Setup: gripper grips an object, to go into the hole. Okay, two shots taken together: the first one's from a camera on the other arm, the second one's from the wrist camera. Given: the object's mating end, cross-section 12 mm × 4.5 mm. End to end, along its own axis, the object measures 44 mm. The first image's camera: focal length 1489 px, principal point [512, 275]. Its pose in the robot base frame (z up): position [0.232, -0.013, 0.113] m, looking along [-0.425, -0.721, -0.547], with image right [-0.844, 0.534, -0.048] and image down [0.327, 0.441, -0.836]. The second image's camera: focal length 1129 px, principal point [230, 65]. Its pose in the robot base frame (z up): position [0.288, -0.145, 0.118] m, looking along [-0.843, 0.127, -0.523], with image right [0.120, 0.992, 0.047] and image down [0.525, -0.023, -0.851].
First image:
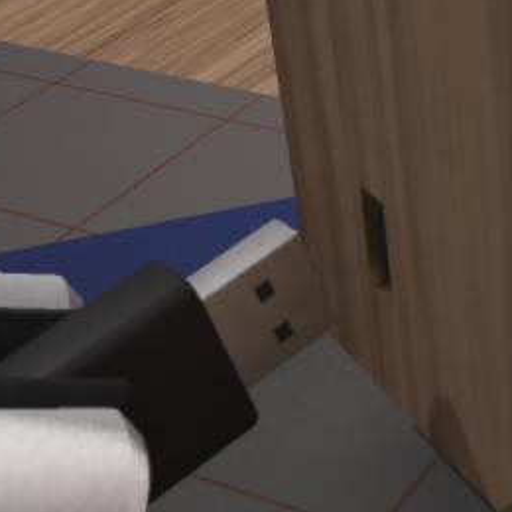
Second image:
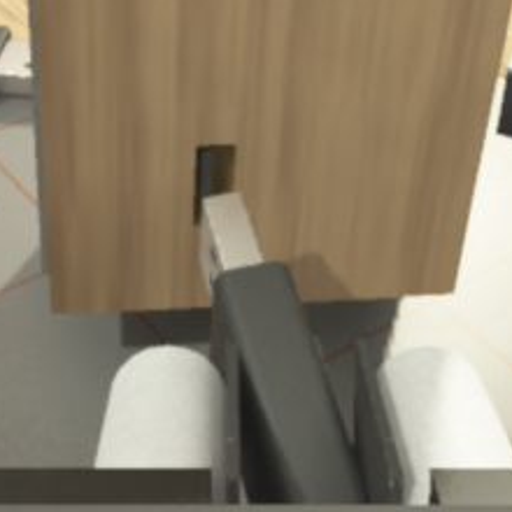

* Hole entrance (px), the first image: [377, 247]
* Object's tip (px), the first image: [308, 270]
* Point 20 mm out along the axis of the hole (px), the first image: [191, 314]
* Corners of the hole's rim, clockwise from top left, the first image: [359, 184], [382, 204], [394, 309], [371, 287]
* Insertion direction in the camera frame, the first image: [0.84, -0.33, 0.42]
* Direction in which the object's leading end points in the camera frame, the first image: [0.73, -0.56, 0.40]
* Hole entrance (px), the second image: [214, 186]
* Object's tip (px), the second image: [219, 226]
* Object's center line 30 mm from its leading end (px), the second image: [293, 465]
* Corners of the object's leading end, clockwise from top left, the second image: [202, 196], [240, 190], [236, 253], [199, 260]
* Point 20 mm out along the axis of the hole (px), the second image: [234, 301]
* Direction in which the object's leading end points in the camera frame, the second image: [-0.25, -0.68, 0.69]
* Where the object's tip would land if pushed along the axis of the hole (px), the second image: [212, 186]
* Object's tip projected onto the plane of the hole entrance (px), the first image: [376, 246]

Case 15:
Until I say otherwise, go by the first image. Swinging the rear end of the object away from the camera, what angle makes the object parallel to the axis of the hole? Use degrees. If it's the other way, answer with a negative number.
0

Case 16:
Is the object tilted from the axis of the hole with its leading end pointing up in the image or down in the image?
Up

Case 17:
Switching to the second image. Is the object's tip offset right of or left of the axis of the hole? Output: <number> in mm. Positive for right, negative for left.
-0.2

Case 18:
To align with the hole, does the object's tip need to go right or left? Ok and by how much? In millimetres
Right, 0.2 mm
